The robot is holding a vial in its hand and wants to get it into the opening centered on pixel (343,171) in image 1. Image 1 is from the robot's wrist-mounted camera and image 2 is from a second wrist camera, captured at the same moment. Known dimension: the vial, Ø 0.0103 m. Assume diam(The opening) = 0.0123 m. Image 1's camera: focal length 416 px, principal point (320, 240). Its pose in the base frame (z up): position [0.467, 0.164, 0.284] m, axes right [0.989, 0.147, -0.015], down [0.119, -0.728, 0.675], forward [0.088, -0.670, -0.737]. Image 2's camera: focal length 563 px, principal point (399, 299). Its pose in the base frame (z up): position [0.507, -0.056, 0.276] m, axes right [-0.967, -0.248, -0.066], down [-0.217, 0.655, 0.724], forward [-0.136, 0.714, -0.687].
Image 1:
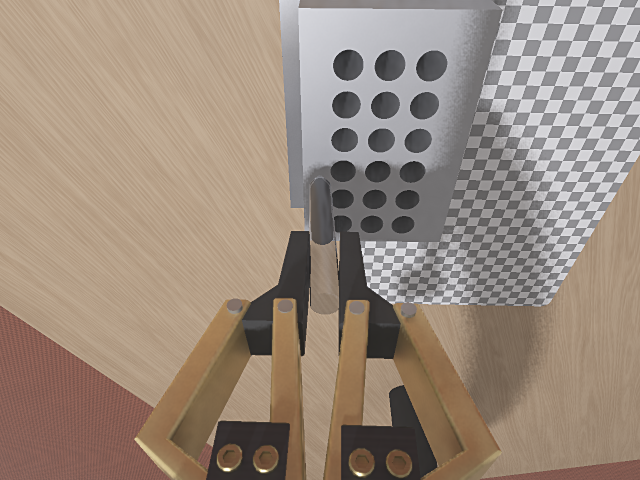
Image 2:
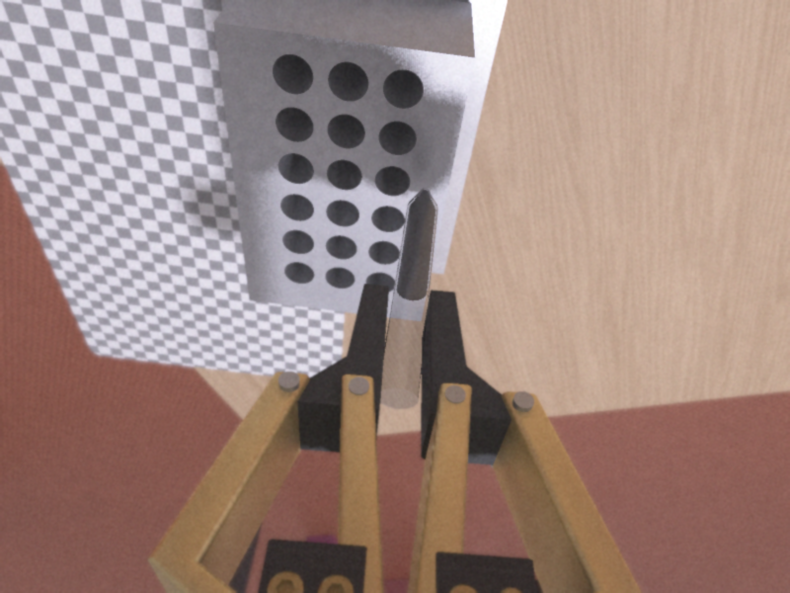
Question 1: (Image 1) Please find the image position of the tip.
(319, 177)
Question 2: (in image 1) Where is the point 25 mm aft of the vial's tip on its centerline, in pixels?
(321, 207)
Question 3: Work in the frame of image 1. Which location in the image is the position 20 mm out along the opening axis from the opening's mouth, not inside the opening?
(344, 196)
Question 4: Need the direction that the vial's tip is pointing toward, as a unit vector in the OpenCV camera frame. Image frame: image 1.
[-0.03, -0.63, 0.78]
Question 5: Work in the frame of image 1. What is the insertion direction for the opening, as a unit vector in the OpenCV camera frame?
[0.02, -0.68, 0.74]
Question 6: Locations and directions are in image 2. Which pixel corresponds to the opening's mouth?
(392, 181)
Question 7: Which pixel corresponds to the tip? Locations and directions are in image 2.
(425, 190)
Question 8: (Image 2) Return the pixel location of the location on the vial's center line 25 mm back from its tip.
(418, 242)
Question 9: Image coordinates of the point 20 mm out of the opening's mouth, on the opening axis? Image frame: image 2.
(387, 217)
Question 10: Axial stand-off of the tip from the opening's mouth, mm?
4.1 mm
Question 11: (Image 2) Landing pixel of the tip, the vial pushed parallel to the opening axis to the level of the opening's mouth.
(425, 183)
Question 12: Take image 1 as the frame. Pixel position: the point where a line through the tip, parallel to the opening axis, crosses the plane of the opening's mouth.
(319, 172)
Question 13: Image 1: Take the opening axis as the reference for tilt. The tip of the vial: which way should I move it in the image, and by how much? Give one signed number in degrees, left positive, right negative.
-2°
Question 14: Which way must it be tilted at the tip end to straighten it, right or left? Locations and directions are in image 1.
right
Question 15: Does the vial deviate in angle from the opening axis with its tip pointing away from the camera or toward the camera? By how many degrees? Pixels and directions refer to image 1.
4° away
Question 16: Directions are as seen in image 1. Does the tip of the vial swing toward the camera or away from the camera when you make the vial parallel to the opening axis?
toward
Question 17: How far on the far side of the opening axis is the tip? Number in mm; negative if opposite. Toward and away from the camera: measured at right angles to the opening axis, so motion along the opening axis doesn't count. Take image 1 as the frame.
0.6
